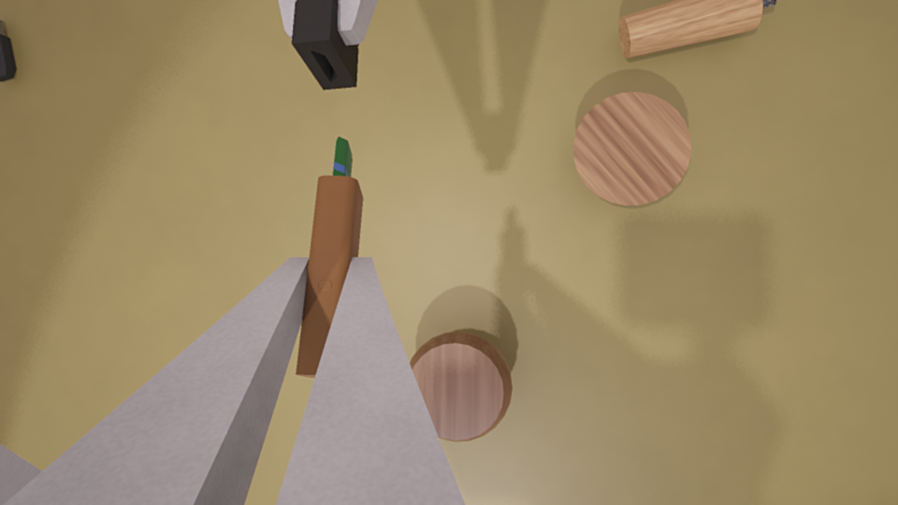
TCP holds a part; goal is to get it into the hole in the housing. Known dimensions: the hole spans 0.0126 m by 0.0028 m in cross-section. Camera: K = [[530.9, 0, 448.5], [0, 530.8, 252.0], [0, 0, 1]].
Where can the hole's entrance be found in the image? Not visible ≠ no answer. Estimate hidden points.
x=326, y=66
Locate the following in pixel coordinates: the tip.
x=345, y=147
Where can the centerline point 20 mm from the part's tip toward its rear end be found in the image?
x=337, y=230
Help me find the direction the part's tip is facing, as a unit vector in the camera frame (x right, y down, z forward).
[0.04, -0.96, 0.27]
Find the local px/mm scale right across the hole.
4.4
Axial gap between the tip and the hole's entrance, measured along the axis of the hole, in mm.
20.3 mm
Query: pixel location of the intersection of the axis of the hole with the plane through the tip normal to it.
x=320, y=145
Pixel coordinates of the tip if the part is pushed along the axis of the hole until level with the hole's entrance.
x=350, y=69
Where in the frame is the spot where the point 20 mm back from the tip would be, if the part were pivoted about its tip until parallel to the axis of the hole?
x=341, y=231
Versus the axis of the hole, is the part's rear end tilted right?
No
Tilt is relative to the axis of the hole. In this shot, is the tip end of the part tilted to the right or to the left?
It's tilted to the right.
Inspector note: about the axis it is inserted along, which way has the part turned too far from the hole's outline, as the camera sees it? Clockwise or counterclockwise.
clockwise
